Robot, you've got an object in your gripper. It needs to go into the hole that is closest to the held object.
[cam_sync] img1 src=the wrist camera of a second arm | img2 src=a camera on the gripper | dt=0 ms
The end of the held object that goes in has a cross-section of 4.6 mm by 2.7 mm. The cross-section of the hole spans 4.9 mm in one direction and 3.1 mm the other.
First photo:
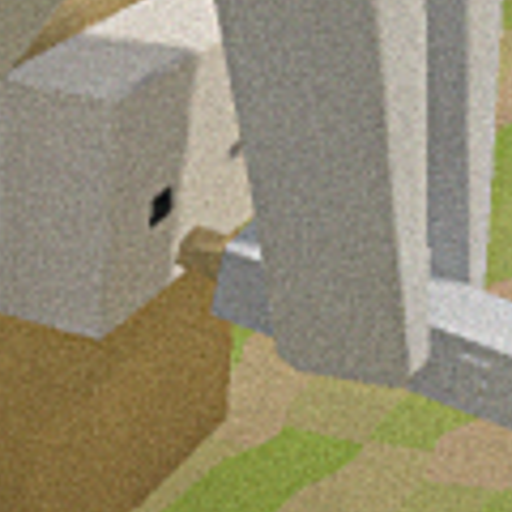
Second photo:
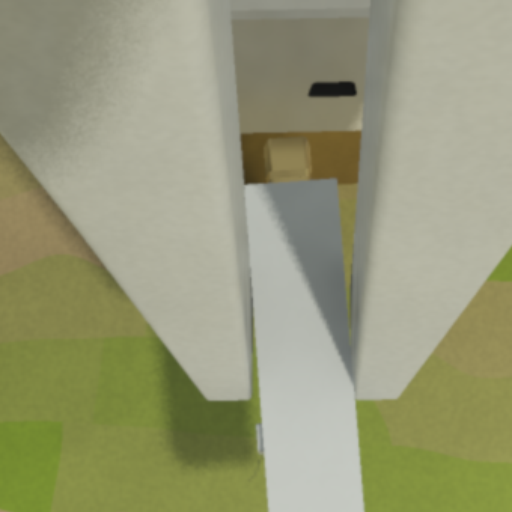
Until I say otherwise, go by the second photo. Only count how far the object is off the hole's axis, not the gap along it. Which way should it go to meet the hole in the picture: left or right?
Right

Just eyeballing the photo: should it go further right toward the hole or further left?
It should go further right.

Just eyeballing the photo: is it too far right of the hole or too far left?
It's too far left.

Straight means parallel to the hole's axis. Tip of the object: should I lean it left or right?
Right.

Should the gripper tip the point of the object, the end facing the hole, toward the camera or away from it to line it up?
Away from it

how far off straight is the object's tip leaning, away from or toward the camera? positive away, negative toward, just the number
-9°

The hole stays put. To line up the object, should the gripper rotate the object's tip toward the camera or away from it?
Rotate the tip 9° away from the camera.

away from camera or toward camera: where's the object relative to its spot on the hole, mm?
away from camera, 1 mm
